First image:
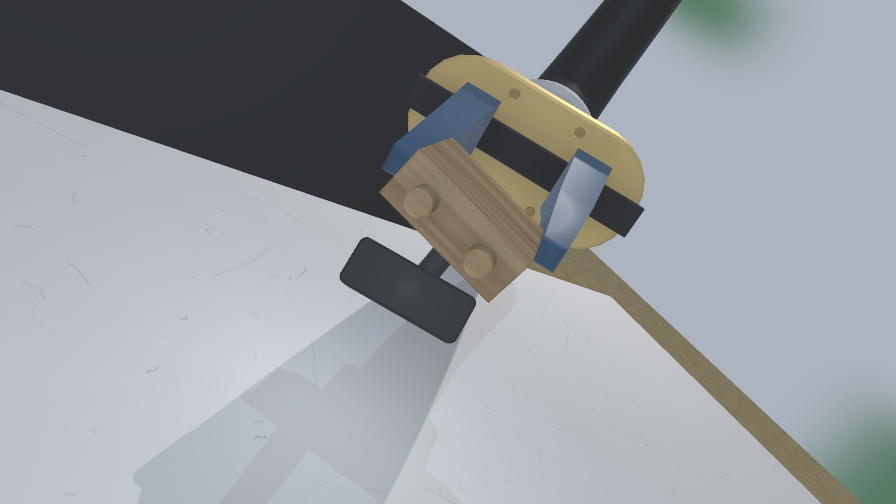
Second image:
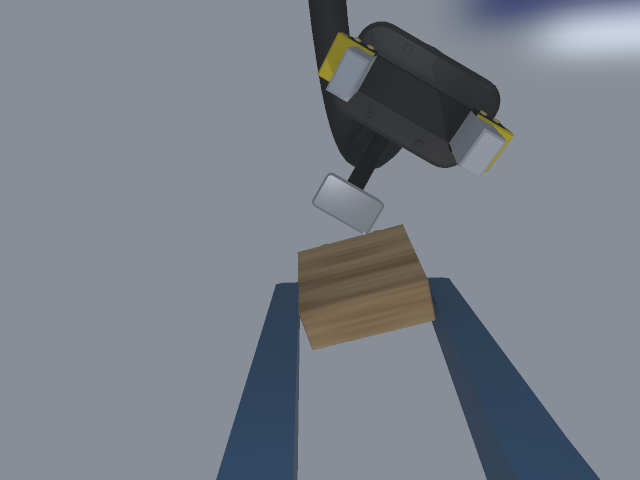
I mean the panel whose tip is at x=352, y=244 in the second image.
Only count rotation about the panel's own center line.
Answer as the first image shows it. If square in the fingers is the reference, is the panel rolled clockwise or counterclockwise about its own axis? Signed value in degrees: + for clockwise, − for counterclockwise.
14
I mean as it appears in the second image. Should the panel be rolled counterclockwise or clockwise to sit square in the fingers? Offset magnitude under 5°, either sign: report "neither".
clockwise
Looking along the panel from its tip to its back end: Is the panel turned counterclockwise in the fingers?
no
